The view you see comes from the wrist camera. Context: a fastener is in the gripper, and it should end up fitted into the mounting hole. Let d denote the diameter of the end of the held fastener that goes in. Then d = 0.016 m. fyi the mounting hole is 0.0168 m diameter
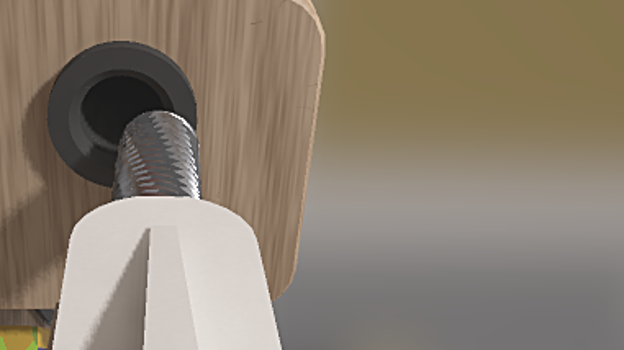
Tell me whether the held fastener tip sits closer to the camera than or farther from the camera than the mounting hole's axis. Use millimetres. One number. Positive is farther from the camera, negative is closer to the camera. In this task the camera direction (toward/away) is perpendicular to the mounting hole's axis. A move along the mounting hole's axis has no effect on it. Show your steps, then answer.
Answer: Tip at [158, 147], mounting hole at [122, 121]
Gap along the axis ≈ 2.1 mm
Pushed straight in, it lands at [158, 142]
Its miss has a component of 20.9 px farther from the camera
Scale that way ≈ 4.79 px/mm
Offset = 20.9 / 4.79 = 4.4 mm
So: 4.4
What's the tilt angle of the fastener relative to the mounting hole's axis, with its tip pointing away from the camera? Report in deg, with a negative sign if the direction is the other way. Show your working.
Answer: If it were straight, the fastener would be seen about 25° from end-on
It's seen about 23° from end-on
Its back end leans 25 - 23 = 2° closer to the camera, so its tip points farther from the camera
So: 2
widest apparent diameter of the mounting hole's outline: 86 px
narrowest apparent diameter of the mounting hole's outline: 81 px
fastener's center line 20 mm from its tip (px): [156, 193]
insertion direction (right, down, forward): [0.00, -0.61, 0.79]
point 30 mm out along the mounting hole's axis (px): [118, 195]
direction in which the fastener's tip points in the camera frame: [0.02, -0.59, 0.81]
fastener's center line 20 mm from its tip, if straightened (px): [160, 196]
